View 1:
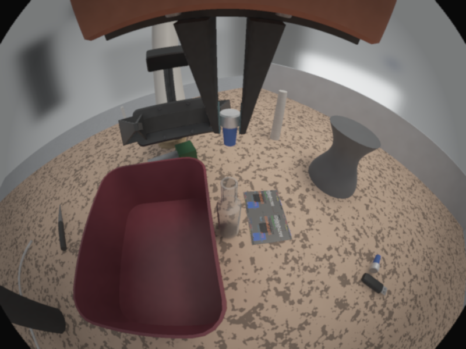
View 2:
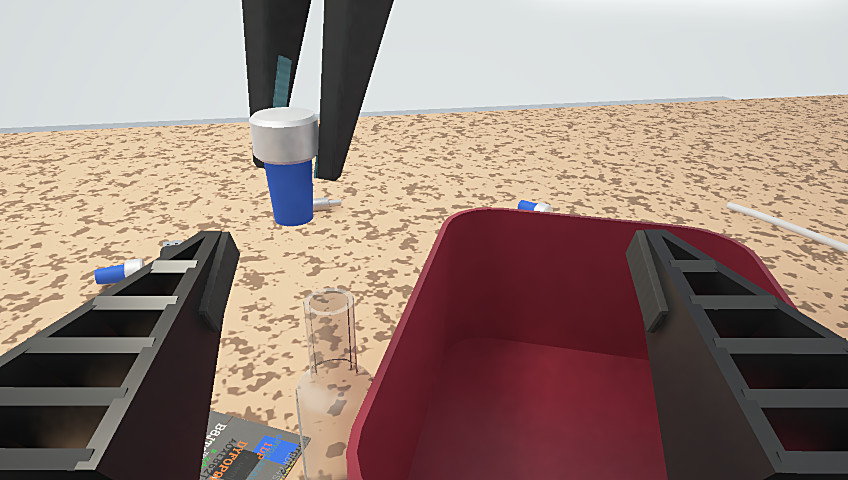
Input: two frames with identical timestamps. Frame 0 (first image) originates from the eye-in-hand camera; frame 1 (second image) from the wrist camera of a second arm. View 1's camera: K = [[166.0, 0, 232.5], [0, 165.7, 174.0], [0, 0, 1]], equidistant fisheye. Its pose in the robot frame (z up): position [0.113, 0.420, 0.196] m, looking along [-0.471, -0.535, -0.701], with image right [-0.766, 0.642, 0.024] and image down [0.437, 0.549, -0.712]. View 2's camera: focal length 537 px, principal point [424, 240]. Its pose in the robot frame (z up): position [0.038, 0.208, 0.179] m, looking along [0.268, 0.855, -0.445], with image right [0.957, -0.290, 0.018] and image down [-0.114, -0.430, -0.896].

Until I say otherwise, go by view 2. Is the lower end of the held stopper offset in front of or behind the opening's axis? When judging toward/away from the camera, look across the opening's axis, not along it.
in front
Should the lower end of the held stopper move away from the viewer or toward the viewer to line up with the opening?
away
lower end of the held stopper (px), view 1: [229, 143]
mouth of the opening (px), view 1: [229, 182]
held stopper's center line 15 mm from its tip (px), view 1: [229, 126]
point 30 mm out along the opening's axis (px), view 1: [229, 155]
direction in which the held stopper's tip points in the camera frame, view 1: [-0.02, 0.72, 0.69]
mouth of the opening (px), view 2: [328, 300]
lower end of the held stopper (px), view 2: [294, 218]
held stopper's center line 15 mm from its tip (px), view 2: [288, 161]
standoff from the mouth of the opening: 32.3 mm
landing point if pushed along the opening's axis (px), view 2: [304, 323]
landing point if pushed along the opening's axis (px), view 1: [229, 172]
